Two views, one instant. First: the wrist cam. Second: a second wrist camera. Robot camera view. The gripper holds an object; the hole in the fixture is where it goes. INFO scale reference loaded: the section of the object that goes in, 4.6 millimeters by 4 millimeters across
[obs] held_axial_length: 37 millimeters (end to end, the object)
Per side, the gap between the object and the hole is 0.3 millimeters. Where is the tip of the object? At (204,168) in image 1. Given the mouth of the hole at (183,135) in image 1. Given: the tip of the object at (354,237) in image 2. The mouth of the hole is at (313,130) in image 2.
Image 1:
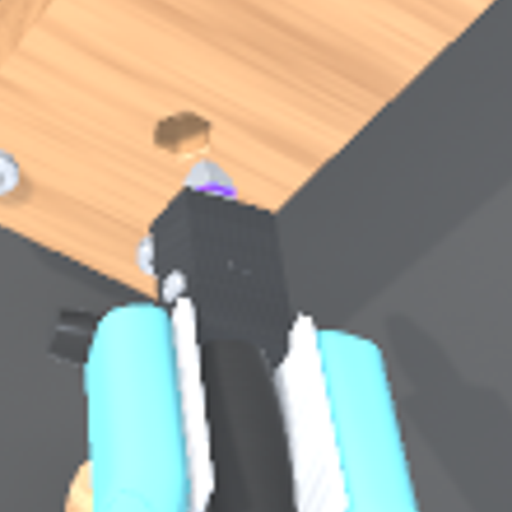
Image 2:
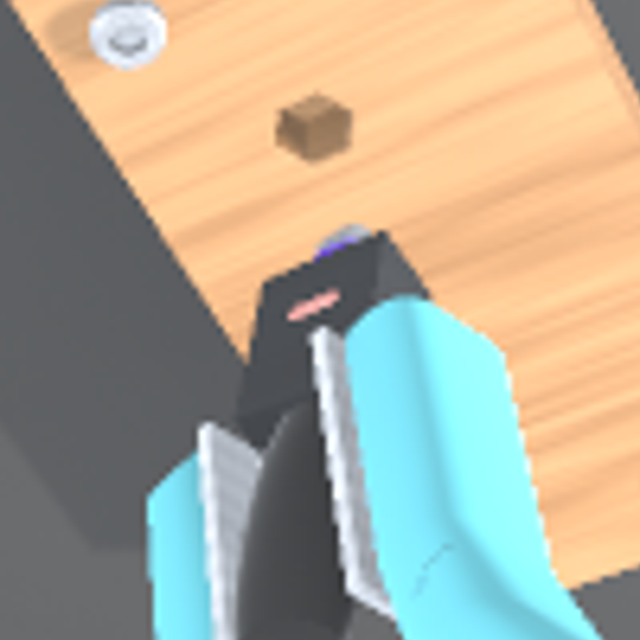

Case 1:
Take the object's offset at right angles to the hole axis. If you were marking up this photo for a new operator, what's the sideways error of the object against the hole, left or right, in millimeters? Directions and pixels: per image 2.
Right, 1.7 mm
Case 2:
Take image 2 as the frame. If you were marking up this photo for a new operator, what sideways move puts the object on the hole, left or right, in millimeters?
Left, 1.7 mm
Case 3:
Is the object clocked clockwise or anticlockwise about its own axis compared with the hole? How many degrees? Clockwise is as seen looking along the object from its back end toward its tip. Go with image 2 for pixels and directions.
6 degrees anticlockwise
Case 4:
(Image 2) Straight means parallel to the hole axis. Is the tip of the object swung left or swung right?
It's swung right.
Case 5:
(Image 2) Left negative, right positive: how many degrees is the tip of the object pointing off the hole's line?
9°
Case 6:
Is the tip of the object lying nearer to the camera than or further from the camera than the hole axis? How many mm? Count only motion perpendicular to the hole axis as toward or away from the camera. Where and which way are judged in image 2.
3.0 mm further
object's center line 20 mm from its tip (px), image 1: (232,366)
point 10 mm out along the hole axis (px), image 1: (187,212)
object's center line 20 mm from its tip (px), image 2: (322,442)
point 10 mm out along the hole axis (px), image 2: (324,221)
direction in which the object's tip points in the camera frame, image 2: [0.28, -0.60, 0.75]
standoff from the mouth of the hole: 8.0 mm
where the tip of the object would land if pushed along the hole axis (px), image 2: (345,165)
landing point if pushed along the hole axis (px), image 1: (200,107)
